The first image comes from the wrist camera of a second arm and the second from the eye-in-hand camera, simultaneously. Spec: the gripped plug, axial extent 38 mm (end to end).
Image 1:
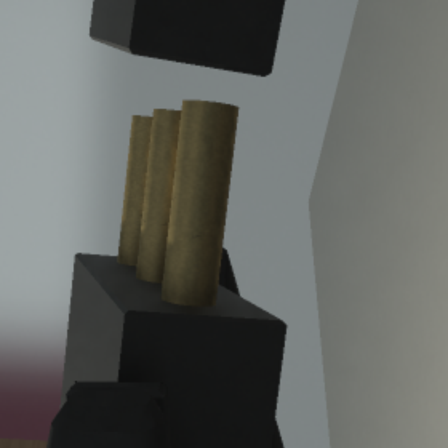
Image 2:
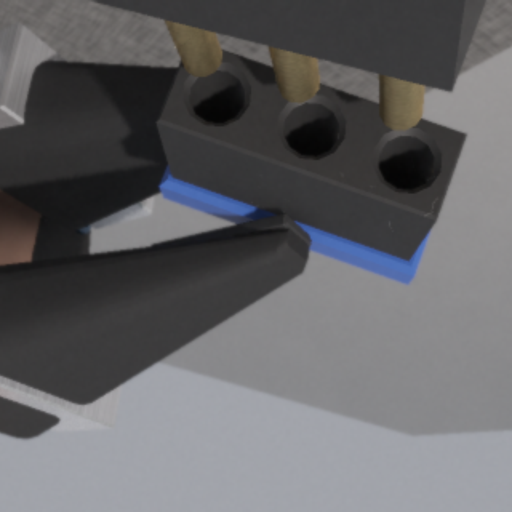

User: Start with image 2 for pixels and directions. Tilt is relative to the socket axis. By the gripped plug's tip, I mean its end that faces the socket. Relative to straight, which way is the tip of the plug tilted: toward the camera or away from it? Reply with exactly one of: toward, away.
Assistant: toward
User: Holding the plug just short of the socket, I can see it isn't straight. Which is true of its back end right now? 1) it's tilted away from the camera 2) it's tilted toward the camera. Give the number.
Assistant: 1
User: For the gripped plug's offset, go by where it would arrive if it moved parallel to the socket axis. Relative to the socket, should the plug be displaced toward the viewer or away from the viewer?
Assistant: Toward the viewer
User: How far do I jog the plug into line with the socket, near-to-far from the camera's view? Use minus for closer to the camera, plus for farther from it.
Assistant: -2.4 mm
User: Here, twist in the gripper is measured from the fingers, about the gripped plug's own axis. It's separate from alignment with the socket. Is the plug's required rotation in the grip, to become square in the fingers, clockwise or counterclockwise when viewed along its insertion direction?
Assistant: Counterclockwise
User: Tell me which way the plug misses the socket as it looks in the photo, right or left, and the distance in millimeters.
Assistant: Left, 2.1 millimeters
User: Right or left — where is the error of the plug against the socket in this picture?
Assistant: Left
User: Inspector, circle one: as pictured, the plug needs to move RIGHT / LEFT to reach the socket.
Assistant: Right
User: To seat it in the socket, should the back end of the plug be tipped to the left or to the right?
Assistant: right
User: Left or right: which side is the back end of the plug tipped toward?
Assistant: Left
